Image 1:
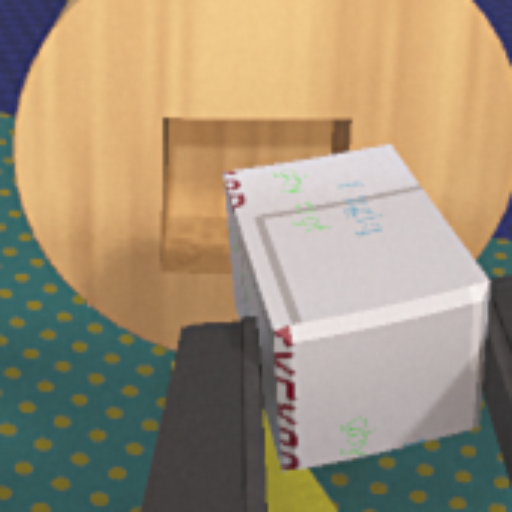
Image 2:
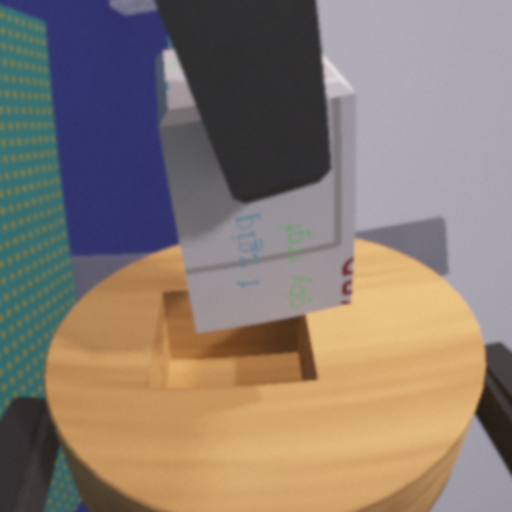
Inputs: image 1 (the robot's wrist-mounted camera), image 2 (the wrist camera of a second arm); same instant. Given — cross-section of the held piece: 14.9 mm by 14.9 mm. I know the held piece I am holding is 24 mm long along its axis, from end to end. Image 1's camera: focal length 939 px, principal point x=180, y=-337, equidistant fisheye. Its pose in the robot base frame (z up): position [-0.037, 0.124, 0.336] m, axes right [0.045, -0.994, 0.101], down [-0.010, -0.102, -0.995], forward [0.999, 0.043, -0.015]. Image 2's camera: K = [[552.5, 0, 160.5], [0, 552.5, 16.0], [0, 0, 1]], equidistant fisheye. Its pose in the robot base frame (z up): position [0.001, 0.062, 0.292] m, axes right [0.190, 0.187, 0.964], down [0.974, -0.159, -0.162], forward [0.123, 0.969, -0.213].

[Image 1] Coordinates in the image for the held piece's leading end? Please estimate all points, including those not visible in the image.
x=309, y=223
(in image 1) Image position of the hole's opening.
x=254, y=200
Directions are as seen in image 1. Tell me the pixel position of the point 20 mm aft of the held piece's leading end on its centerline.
x=370, y=355
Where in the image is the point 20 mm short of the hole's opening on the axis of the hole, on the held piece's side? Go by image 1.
x=263, y=304
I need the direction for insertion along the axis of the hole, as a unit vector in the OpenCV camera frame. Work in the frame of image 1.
[0.03, 0.09, 1.00]
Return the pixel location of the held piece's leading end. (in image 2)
x=262, y=275
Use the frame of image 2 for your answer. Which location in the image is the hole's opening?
x=231, y=332
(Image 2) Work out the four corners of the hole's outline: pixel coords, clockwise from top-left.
x=162, y=291, x=299, y=283, x=318, y=380, x=144, y=387
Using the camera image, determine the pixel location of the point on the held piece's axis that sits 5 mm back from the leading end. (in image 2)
x=259, y=240
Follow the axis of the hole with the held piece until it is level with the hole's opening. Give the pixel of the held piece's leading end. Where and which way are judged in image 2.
x=263, y=354
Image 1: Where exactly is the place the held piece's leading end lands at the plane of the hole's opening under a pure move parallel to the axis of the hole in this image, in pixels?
x=298, y=168
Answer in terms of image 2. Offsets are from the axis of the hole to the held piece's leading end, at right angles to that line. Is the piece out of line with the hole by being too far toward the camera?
Yes
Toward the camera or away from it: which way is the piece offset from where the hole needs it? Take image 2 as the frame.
Toward
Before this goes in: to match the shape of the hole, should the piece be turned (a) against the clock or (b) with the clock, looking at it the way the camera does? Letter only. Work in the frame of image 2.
b
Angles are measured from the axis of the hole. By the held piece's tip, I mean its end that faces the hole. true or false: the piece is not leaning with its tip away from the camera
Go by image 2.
false
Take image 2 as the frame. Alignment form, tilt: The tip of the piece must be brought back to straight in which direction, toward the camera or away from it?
The tip must be brought back 8° toward the camera.
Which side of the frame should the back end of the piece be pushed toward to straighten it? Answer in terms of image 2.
Right
